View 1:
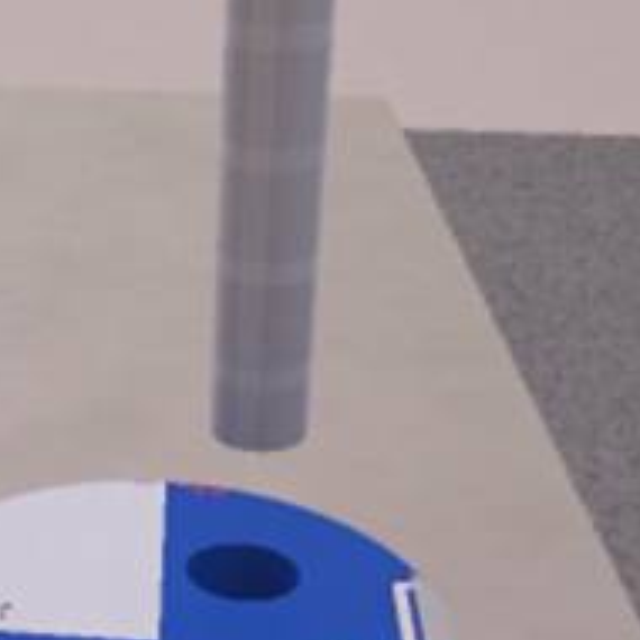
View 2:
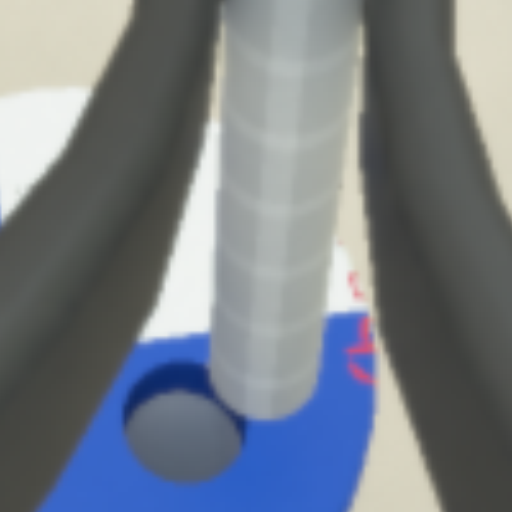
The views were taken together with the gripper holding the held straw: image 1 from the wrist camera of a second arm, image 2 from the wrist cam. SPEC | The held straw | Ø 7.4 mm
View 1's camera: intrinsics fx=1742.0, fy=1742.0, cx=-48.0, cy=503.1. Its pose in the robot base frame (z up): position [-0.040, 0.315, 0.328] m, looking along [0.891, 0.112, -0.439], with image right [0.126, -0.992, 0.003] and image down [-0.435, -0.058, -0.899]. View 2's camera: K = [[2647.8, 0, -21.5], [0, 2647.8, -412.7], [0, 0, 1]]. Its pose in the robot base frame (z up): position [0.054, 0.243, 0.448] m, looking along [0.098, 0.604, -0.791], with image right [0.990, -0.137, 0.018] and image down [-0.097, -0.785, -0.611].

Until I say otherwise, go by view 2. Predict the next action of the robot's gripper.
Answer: Move the held straw 5 mm to the left and 1 mm toward the viewer. Then slide it straight in.
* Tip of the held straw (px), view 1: [258, 429]
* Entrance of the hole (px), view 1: [242, 571]
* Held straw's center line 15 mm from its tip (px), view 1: [267, 246]
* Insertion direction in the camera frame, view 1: [0.00, 0.88, 0.48]
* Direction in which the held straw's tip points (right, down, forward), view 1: [0.04, 0.87, 0.49]
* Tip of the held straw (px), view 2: [263, 366]
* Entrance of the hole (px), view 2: [184, 421]
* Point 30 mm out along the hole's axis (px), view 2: [202, 249]
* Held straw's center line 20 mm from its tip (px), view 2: [274, 236]
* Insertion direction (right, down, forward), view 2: [0.02, 0.60, 0.80]
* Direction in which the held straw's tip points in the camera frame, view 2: [0.05, 0.63, 0.77]
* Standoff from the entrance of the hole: 10 mm
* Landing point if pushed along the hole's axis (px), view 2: [254, 418]
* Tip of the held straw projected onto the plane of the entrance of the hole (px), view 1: [247, 540]
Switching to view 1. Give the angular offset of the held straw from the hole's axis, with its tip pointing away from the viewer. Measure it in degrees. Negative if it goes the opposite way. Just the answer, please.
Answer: 1.2
